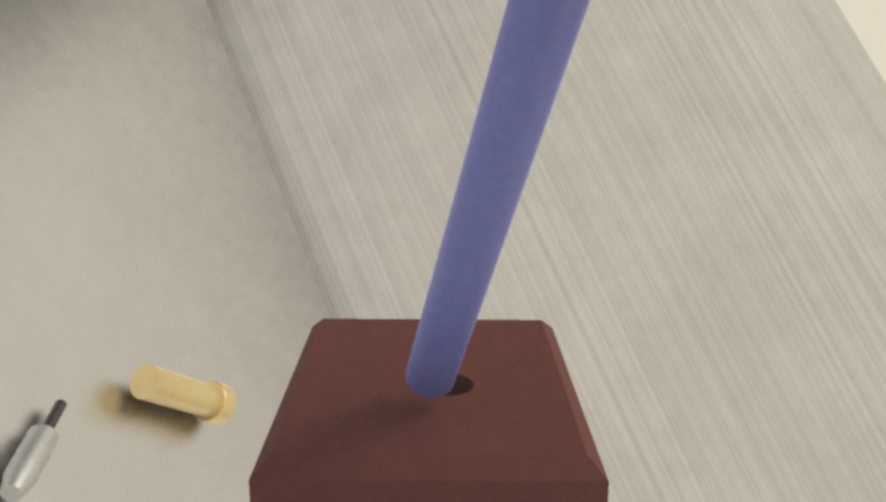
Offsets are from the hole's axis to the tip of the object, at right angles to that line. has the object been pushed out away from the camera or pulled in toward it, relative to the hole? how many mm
pulled in toward the camera, 5 mm
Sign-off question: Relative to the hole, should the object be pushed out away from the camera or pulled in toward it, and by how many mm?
Out away from the camera, 5 mm
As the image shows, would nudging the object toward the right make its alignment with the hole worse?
No
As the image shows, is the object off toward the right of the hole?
No
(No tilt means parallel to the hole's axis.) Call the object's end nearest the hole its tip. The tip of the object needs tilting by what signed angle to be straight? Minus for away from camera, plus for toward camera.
+33.0°
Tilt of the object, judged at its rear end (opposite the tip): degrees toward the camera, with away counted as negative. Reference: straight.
33.0°
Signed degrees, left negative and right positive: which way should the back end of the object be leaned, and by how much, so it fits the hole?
-10.1°
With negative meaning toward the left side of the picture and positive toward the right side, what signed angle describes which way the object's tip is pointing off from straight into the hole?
-10.1°
